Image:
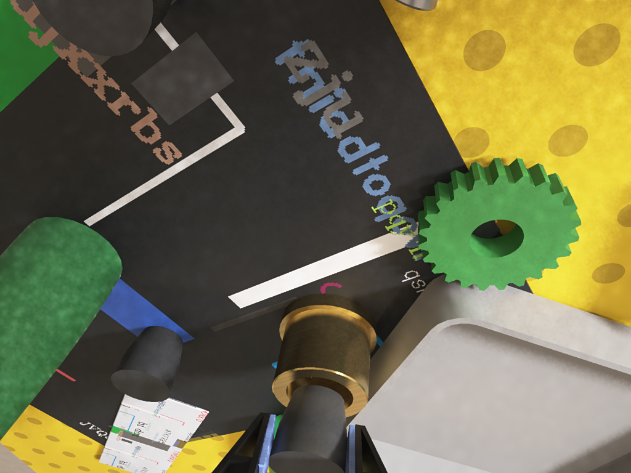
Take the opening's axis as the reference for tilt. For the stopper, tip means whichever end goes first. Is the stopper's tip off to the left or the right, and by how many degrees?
The right, 2°
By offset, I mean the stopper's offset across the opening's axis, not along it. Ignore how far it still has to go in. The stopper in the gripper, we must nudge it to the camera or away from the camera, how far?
To the camera, 1.5 mm.
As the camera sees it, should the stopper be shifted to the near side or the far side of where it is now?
the near side
